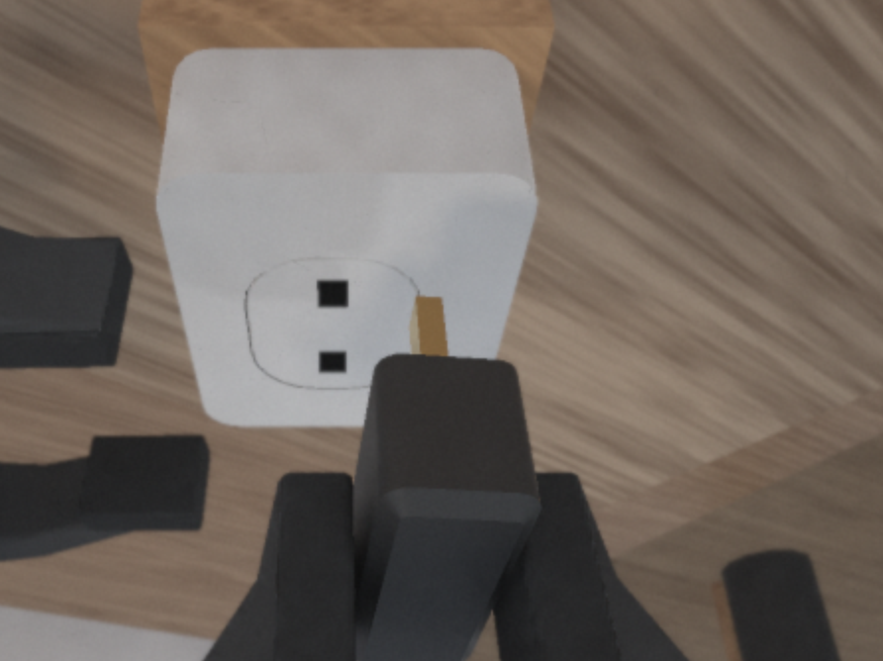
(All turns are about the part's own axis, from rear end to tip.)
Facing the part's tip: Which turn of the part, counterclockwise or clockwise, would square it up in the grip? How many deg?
5 deg clockwise
